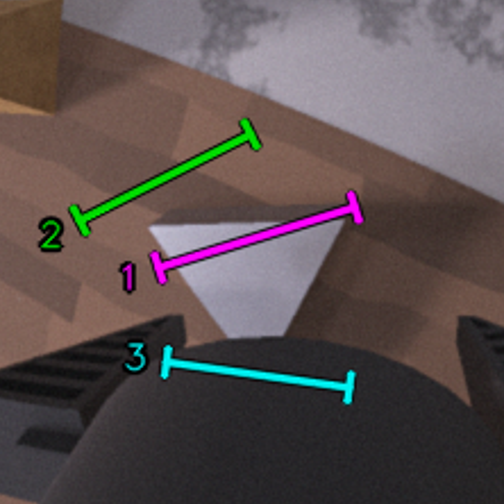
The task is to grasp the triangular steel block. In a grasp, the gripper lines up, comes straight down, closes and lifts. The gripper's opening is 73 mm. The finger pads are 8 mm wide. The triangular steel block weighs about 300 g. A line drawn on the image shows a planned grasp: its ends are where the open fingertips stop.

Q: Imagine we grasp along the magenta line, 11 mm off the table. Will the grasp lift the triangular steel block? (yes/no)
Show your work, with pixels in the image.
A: Open fingertips: (158, 267) and (354, 207)
Way in: clear.
The fingers overlap it by 11 mm from their tips.
Width at the pads: 59 mm
Once gripped, the pads press on it about 5° from head-on.
Weight: about 300 g
Center of mass: (253, 267), 14 mm horizontally from the middle of where it's gripped
The pads can hold that.
Answer: yes
